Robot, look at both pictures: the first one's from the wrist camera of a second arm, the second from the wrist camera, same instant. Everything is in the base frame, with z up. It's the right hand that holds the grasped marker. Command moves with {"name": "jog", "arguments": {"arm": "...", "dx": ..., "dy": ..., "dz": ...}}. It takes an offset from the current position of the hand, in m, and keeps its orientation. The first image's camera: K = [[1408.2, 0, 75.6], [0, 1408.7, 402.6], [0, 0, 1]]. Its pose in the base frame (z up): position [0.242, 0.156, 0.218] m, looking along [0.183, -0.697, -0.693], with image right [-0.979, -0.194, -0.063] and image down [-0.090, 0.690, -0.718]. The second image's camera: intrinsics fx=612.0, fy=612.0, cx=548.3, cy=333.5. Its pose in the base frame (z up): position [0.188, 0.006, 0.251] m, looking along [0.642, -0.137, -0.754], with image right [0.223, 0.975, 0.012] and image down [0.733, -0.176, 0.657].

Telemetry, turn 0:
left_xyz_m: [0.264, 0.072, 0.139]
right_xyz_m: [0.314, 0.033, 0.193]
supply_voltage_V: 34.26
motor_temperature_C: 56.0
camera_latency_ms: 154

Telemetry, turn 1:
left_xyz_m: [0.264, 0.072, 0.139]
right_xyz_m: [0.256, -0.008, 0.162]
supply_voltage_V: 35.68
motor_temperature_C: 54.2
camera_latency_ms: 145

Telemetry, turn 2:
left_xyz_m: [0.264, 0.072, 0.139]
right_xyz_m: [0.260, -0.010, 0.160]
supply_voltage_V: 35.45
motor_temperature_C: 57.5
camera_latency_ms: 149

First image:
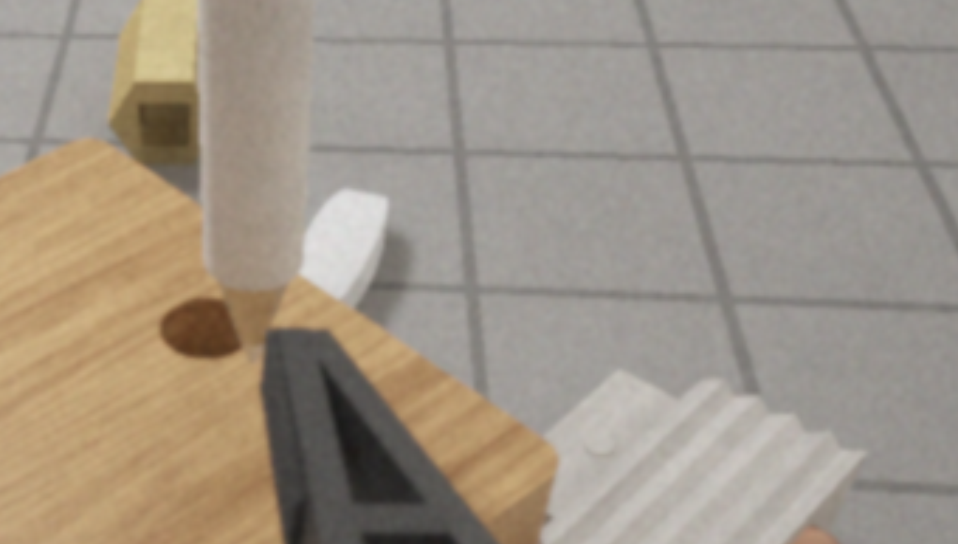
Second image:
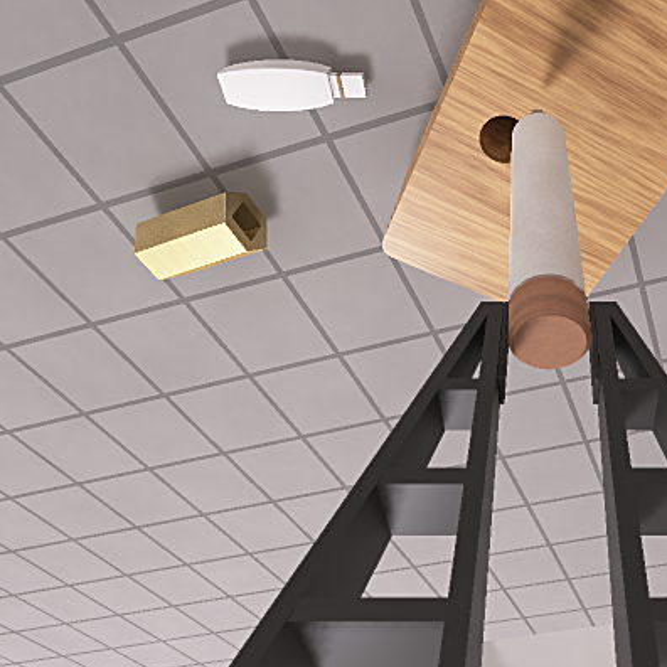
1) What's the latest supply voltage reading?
35.45 V
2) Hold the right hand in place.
{"name": "jog", "arguments": {"arm": "right", "dx": 0.000, "dy": 0.000, "dz": 0.000}}
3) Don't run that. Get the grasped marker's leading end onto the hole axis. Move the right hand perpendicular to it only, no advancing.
{"name": "jog", "arguments": {"arm": "right", "dx": 0.009, "dy": -0.013, "dz": 0.000}}
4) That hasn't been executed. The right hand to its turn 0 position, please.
{"name": "jog", "arguments": {"arm": "right", "dx": 0.054, "dy": 0.043, "dz": 0.033}}
